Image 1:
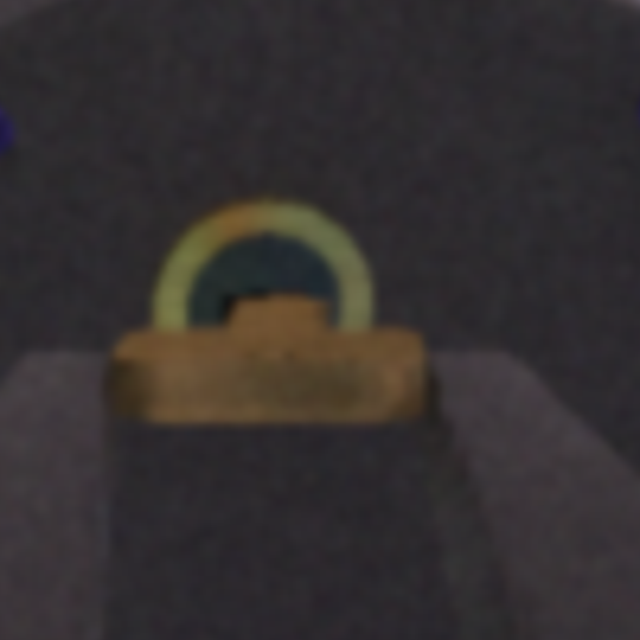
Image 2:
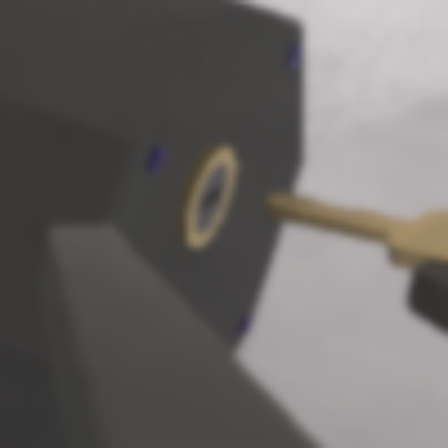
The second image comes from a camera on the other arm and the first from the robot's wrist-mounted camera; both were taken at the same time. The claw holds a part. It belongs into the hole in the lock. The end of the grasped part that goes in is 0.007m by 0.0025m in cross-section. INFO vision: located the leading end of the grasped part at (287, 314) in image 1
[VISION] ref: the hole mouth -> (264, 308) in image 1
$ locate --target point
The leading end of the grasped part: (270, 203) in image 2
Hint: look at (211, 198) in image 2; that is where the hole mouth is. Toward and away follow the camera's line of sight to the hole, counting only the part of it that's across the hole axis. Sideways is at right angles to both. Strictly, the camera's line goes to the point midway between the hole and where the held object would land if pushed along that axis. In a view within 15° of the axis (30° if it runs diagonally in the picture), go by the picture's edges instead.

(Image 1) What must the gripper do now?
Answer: Swing the part's rear end 4° to the right and 16° away from the viewer, pivoting on its tip. Shift the part 1 mm to the left and 2 mm away from the viewer. Then guide it straight in.
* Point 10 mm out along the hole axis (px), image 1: (284, 347)
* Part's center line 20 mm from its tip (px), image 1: (279, 343)
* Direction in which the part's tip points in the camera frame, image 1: [0.07, -0.07, 0.99]
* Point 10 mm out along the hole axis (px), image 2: (264, 216)
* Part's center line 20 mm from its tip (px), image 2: (372, 226)
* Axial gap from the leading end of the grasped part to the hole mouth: 11 mm
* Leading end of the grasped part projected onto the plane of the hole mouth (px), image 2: (214, 183)
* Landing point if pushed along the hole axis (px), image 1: (266, 274)
